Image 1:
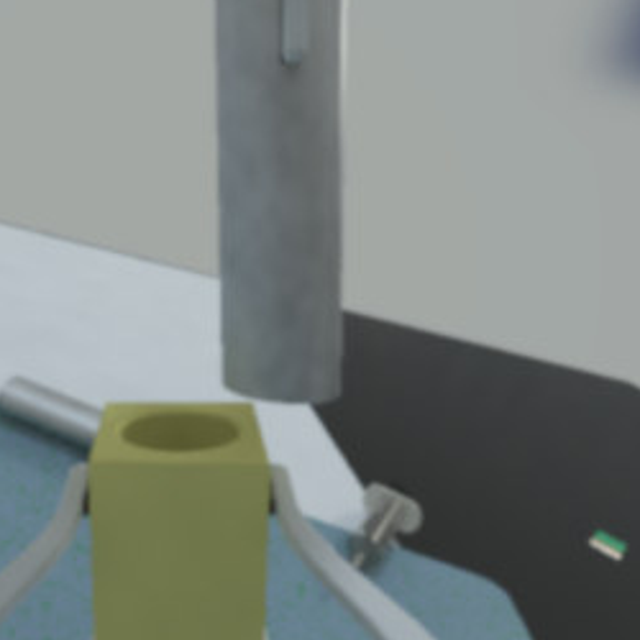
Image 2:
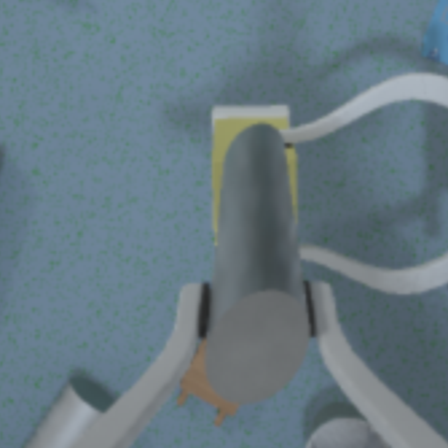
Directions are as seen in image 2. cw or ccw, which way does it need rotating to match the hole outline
ccw
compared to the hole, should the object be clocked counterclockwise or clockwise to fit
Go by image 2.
counterclockwise
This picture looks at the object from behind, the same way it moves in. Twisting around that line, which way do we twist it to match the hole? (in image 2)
Counterclockwise.
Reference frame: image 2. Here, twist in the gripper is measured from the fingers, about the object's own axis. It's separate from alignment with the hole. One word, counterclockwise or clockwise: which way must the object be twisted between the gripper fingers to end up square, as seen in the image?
counterclockwise
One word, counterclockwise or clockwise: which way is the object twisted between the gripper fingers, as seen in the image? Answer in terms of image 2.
clockwise
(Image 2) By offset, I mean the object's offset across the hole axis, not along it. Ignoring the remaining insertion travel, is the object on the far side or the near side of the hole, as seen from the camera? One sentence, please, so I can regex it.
It is on the near side.
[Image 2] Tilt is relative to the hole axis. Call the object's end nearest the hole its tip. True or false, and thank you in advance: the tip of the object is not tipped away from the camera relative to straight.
True
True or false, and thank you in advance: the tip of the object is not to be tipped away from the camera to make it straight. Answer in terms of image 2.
False
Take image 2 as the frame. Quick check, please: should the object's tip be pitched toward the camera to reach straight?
No
